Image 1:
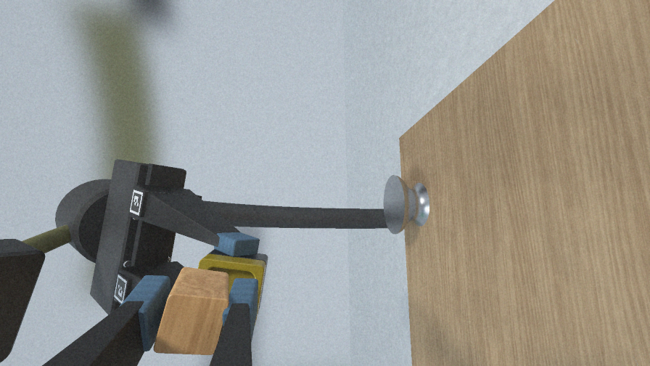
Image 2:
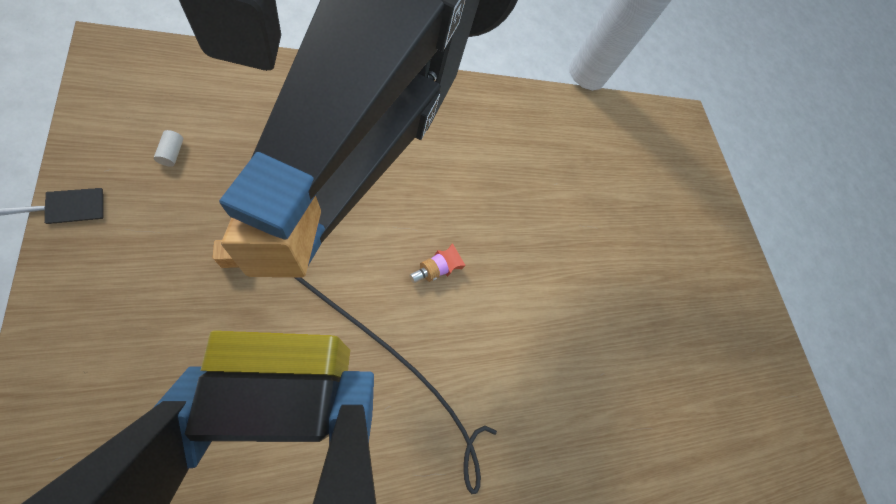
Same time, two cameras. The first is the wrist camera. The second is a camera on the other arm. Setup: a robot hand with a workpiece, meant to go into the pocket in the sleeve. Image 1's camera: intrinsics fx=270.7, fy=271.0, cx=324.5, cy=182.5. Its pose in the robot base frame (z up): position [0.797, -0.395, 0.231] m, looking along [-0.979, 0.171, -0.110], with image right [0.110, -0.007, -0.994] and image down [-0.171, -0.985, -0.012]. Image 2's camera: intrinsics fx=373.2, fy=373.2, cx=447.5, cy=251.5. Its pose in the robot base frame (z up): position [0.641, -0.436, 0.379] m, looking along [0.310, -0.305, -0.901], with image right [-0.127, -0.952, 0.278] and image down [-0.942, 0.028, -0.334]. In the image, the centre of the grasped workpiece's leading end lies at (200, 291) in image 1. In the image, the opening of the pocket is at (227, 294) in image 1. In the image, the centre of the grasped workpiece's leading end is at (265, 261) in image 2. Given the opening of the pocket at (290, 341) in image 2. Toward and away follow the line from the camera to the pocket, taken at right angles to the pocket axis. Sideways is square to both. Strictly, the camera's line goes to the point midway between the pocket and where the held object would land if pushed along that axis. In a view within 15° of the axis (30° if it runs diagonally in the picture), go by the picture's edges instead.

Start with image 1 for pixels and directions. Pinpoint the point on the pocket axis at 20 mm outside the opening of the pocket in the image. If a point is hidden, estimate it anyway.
(215, 313)
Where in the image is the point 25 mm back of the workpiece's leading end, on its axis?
(192, 324)
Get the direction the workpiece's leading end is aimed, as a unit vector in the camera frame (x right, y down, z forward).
[-0.34, -0.03, 0.94]
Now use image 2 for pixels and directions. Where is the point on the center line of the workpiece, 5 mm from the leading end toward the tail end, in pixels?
(270, 247)
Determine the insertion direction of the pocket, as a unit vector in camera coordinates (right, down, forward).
[-0.02, 0.93, -0.36]
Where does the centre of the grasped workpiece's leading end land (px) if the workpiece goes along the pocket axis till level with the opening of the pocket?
(249, 336)
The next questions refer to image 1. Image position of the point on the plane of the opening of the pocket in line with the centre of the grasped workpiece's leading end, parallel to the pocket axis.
(215, 275)
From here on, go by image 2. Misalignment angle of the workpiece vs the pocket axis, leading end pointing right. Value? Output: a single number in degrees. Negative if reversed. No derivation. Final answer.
-4
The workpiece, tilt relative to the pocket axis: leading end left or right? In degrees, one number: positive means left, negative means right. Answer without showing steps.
+4
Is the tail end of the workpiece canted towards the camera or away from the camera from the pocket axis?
away
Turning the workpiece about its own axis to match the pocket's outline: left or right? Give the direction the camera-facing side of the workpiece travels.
right
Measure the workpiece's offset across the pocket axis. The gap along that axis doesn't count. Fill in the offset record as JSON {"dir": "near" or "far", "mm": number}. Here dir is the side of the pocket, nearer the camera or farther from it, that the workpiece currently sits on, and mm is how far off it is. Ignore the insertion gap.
{"dir": "near", "mm": 4.2}
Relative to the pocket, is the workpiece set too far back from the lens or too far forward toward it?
Too far forward toward the lens, 4.2 mm.
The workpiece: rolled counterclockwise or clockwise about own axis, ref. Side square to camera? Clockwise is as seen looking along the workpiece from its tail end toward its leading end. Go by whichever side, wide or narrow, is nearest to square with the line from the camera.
clockwise
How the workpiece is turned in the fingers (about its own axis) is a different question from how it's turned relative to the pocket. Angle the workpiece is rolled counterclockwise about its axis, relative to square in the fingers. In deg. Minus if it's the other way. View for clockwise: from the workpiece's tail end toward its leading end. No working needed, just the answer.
-11
